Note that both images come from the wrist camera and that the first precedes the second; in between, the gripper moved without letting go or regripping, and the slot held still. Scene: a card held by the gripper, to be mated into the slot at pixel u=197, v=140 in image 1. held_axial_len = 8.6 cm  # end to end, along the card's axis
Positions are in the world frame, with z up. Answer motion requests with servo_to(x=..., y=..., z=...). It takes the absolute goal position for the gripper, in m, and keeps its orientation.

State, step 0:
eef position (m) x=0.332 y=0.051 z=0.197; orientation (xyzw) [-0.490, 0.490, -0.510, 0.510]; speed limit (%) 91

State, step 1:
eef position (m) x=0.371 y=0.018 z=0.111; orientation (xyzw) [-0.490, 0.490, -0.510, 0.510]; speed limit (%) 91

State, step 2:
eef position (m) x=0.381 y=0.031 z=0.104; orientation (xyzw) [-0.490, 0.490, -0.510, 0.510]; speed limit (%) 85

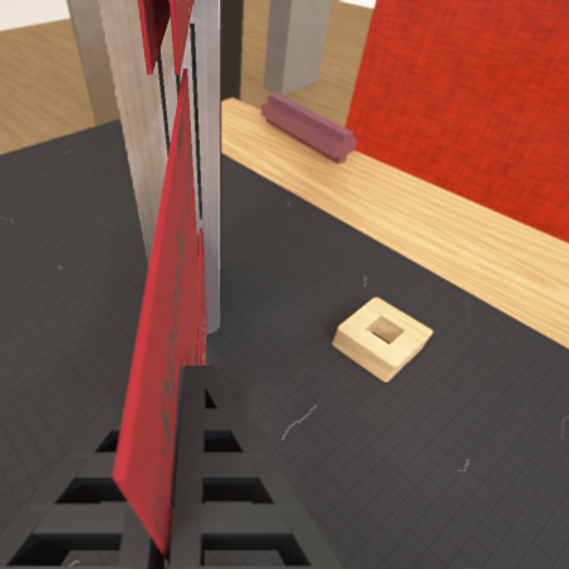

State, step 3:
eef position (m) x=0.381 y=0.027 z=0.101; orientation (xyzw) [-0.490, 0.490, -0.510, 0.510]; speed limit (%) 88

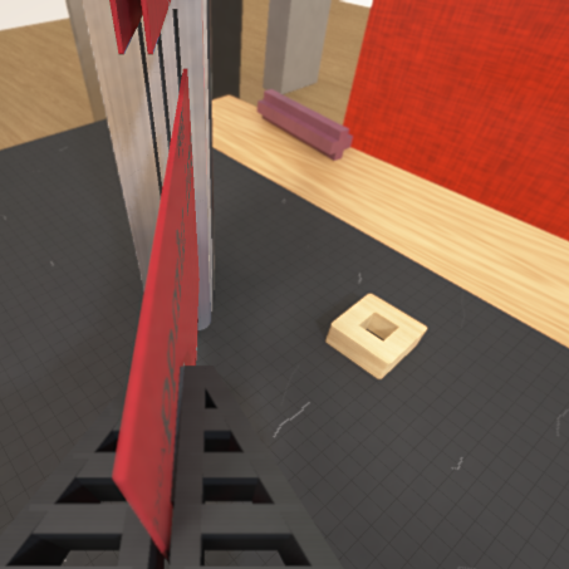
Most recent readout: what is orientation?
[-0.490, 0.490, -0.510, 0.510]
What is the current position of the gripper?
x=0.381 y=0.027 z=0.101
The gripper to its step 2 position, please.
servo_to(x=0.381, y=0.031, z=0.104)
